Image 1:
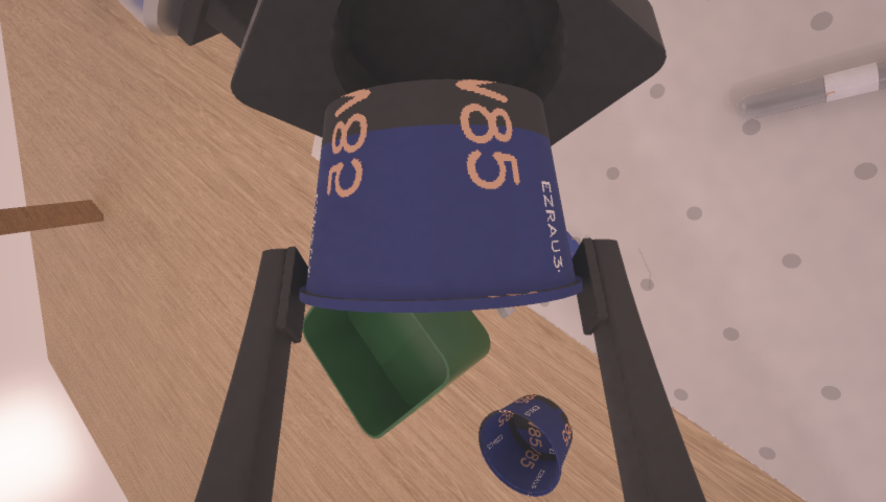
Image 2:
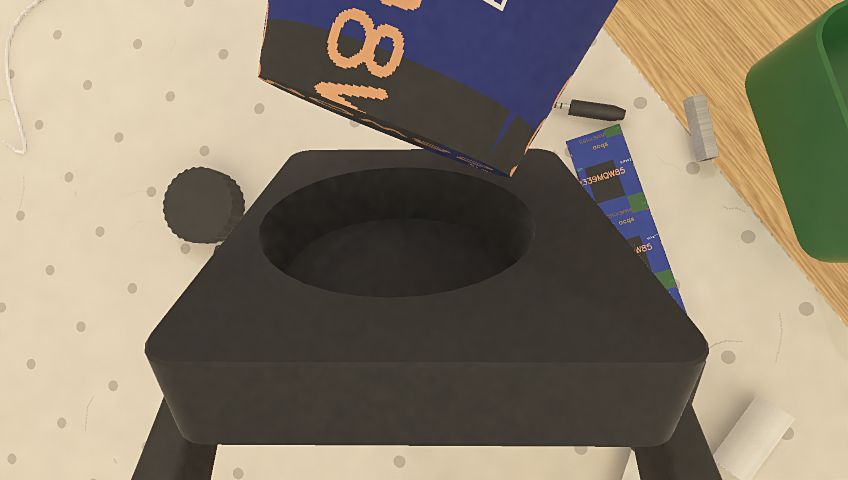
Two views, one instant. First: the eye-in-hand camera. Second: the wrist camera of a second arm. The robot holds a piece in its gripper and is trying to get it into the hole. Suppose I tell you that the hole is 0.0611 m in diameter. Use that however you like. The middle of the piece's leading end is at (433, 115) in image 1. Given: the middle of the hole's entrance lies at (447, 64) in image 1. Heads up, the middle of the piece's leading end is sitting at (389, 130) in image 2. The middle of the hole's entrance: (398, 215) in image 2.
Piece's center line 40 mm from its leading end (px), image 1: (440, 283)
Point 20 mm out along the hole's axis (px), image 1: (447, 122)
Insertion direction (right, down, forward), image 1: [0.02, -0.89, 0.45]
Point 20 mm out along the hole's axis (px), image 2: (394, 128)
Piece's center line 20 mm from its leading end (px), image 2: (426, 28)
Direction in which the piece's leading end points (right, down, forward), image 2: [-0.36, 0.92, 0.17]
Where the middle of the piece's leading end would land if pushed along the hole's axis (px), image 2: (393, 224)
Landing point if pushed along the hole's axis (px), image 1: (435, 54)
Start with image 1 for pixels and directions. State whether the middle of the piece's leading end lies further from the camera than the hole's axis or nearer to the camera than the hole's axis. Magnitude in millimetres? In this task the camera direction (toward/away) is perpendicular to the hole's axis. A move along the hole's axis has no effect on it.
Nearer, 3 mm
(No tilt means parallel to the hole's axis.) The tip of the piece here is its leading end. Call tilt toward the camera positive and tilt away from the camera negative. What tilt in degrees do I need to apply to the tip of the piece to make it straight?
-29°
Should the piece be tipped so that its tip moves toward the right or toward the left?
Its tip should move toward the right.
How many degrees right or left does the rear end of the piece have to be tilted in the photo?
3° left.
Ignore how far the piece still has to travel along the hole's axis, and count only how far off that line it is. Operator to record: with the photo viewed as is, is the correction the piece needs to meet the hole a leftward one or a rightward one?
Rightward
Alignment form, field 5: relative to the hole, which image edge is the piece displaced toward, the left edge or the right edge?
Left edge
